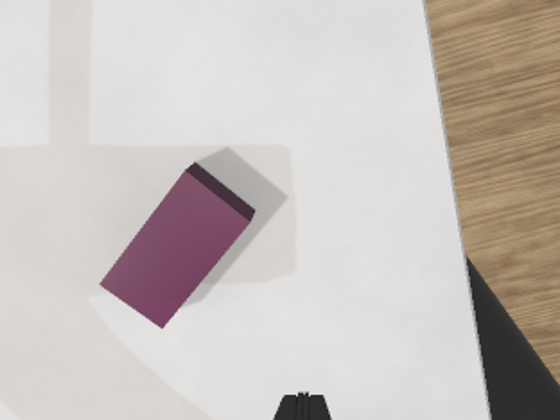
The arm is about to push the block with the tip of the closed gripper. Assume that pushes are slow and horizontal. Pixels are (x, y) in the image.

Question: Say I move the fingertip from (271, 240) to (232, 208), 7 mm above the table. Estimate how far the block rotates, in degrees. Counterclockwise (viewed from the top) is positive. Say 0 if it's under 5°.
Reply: 19
